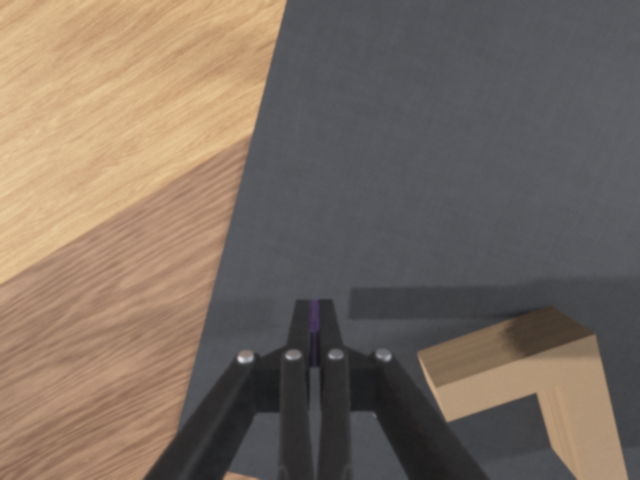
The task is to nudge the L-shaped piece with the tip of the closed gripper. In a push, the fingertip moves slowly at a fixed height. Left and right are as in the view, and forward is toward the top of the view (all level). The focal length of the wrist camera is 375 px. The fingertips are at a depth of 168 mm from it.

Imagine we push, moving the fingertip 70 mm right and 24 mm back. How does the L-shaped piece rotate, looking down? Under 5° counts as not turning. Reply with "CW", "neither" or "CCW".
CCW

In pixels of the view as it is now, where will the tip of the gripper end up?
[464, 361]
